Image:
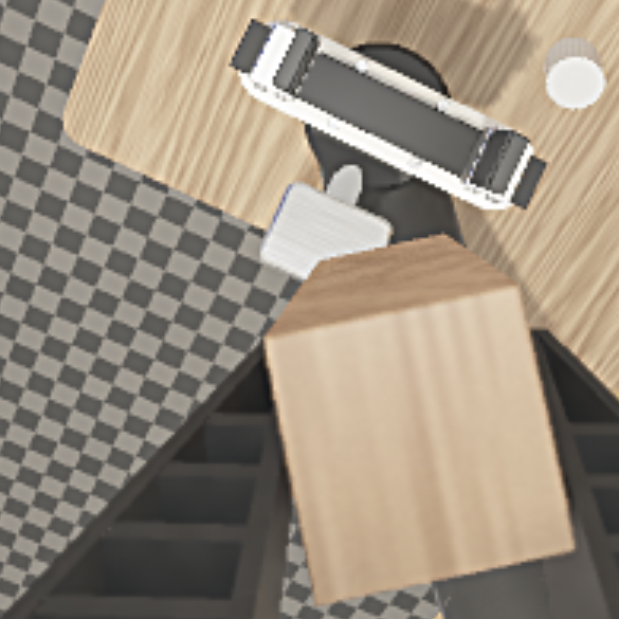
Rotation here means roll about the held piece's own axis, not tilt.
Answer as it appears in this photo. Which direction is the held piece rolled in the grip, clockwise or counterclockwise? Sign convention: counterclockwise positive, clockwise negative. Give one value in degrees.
13
